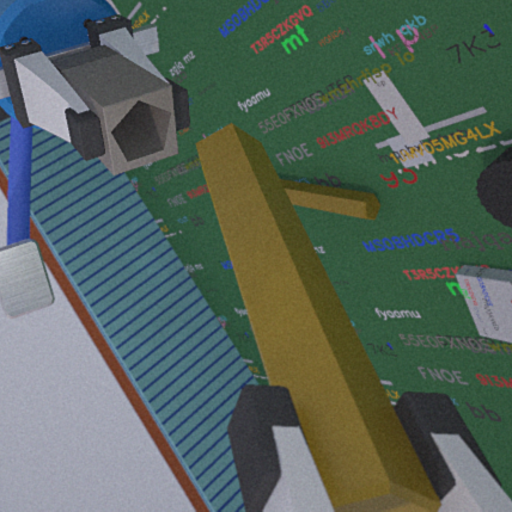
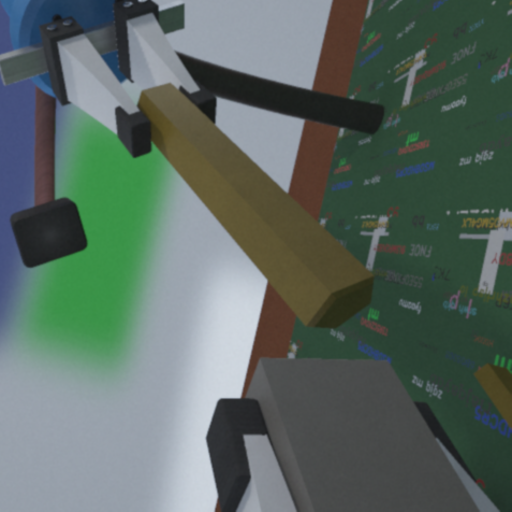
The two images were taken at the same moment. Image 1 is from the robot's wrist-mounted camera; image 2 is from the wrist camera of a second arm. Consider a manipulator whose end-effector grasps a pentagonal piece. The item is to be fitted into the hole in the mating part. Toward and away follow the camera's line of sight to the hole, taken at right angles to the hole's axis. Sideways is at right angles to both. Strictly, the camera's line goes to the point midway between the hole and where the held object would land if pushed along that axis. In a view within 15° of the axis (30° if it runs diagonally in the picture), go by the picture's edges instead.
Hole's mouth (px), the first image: [142, 131]
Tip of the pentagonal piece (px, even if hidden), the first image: [226, 149]
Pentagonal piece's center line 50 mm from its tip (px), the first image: [269, 259]
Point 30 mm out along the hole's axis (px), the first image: [184, 166]
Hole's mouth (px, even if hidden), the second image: [303, 397]
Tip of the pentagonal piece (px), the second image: [346, 308]
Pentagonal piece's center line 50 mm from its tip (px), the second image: [235, 190]
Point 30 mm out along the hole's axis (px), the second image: [262, 297]
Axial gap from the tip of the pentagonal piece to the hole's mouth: 23 mm
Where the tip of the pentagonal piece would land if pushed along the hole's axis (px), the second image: [393, 389]
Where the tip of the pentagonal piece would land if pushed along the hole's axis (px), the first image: [190, 124]
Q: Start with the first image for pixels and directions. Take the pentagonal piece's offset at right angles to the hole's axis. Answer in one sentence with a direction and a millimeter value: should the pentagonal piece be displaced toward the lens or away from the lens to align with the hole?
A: It should be displaced 15 mm toward the lens.
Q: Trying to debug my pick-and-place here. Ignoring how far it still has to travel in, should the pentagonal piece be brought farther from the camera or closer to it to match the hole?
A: Closer
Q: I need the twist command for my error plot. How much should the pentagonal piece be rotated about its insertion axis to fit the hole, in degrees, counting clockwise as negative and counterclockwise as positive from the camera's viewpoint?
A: 7.7°
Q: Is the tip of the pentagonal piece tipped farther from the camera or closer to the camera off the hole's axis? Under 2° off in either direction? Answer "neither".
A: Farther
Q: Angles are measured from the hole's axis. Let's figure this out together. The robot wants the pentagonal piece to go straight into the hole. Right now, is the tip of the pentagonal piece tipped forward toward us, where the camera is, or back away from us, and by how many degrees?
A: Back away from us, 9.2 degrees.
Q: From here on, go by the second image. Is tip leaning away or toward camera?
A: away
